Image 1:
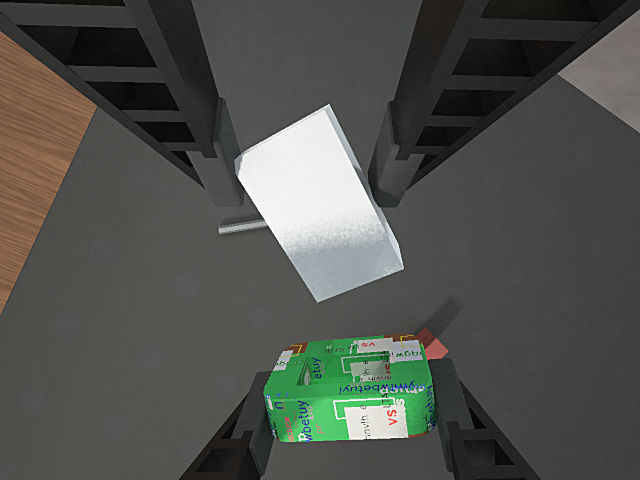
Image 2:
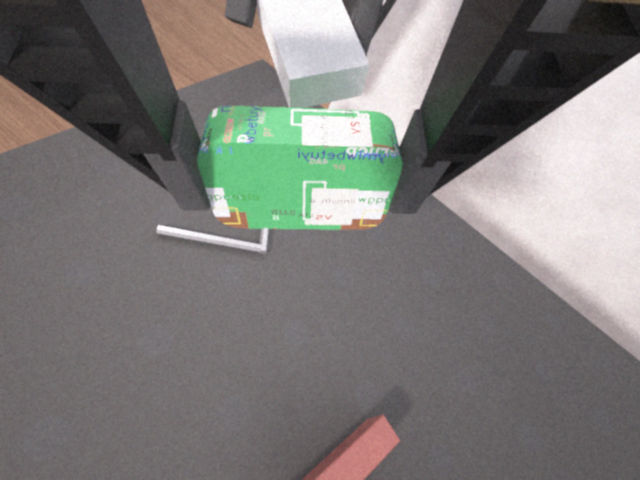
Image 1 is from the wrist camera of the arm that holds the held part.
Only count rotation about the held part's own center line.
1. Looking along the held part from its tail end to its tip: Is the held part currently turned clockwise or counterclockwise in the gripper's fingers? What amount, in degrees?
9 degrees clockwise
